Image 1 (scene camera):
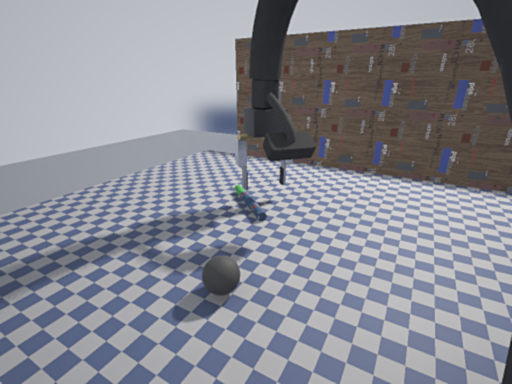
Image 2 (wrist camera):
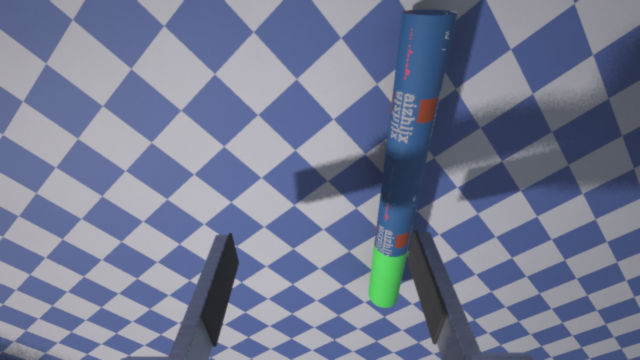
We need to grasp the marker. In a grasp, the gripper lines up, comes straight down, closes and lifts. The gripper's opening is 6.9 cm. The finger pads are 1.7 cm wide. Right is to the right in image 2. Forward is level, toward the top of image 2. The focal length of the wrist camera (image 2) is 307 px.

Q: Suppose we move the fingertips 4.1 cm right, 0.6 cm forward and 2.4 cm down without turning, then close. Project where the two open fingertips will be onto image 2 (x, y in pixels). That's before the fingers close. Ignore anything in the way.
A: [337, 200] and [491, 197]

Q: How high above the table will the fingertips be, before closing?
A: 0.5 cm

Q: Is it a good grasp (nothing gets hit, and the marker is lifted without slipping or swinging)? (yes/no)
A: yes
